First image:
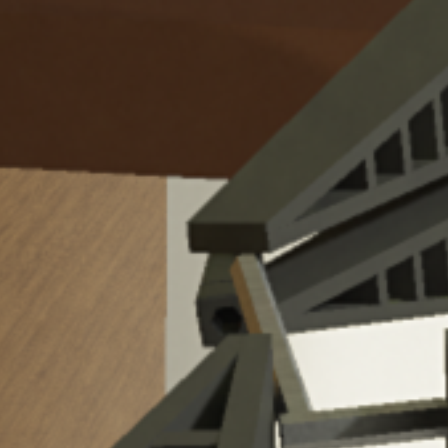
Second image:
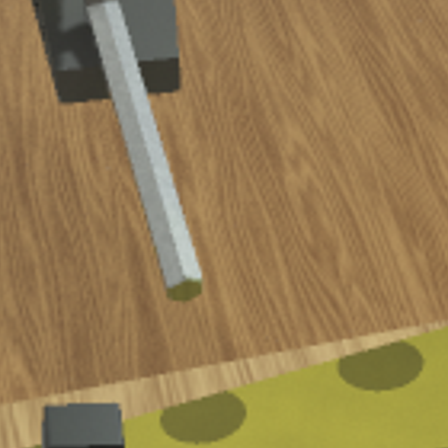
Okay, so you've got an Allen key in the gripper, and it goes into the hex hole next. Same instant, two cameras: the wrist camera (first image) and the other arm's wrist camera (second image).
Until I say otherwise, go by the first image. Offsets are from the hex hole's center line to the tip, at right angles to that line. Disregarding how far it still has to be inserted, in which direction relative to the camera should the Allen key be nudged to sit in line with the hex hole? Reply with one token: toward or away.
away
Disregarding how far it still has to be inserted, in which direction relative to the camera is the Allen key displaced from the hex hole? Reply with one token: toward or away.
toward
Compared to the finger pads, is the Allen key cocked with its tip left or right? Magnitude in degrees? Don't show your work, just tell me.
left, 10.5°
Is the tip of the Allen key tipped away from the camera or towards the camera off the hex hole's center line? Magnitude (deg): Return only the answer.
towards, 3.5°
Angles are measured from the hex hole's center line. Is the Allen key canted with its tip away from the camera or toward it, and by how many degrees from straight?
Tip toward the camera, 3.5°
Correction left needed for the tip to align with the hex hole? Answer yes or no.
yes
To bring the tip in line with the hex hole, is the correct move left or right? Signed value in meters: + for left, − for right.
0.0009
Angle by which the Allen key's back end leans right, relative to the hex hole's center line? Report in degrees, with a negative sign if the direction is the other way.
11.7
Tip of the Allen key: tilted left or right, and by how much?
Left by 11.7°
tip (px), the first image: (245, 267)
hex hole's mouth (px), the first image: (227, 320)
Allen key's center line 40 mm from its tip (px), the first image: (299, 428)
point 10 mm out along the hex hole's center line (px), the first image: (221, 347)
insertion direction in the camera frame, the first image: [0.00, -0.21, 0.98]
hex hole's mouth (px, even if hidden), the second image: (80, 431)
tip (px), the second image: (185, 291)
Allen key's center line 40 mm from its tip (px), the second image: (102, 10)
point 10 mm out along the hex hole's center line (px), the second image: (73, 357)
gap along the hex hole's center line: 0.0134 m
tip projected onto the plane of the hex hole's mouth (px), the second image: (202, 387)
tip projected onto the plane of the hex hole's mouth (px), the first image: (251, 236)
